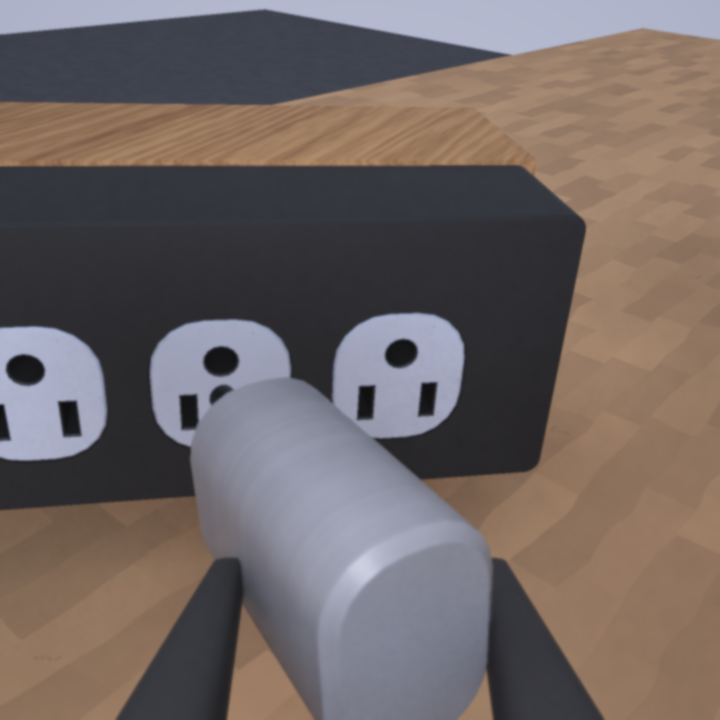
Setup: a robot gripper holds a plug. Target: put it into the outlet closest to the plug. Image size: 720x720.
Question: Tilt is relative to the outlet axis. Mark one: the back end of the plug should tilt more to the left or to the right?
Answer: left
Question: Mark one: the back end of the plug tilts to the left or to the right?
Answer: right
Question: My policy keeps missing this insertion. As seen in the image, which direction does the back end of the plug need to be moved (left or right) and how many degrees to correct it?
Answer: Left, 18 degrees
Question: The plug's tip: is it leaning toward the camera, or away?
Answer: away
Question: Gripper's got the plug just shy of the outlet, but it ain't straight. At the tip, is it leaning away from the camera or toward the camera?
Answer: Away
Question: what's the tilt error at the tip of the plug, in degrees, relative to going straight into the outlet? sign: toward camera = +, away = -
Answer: -7°
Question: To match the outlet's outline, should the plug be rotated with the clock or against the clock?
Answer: with
